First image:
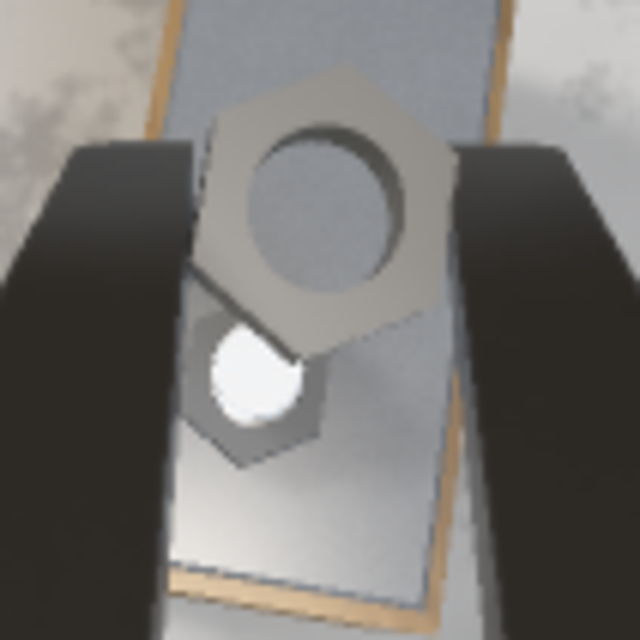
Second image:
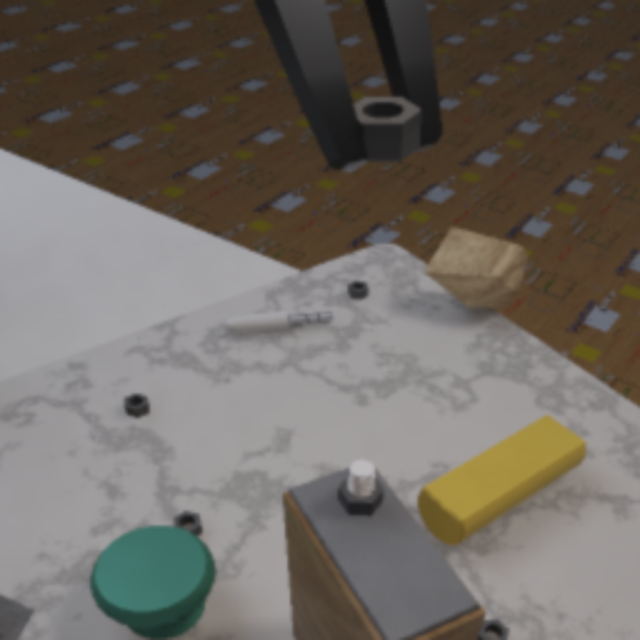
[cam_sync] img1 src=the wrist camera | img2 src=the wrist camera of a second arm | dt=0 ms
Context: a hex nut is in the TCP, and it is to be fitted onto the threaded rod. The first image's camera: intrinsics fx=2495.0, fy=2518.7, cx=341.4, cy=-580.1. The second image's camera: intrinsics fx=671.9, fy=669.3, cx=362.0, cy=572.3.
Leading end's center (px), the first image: [313, 221]
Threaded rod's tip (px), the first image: [259, 368]
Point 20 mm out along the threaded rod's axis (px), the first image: [267, 346]
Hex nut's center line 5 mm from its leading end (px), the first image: [322, 211]
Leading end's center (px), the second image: [382, 148]
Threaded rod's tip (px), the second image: [362, 468]
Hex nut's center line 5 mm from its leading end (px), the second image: [382, 120]
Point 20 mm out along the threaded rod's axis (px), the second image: [365, 418]
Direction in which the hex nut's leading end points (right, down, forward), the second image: [0.02, 0.59, 0.81]
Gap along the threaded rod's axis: 90 mm
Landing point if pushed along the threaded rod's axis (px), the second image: [362, 468]
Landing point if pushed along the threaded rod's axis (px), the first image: [257, 367]
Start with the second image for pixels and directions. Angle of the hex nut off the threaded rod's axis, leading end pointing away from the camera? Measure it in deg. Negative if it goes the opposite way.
0.2
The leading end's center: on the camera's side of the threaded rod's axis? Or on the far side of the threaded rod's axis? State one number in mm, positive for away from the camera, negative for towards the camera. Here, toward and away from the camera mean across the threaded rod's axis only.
0
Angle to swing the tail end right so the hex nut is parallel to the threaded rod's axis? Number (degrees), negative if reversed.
3.5
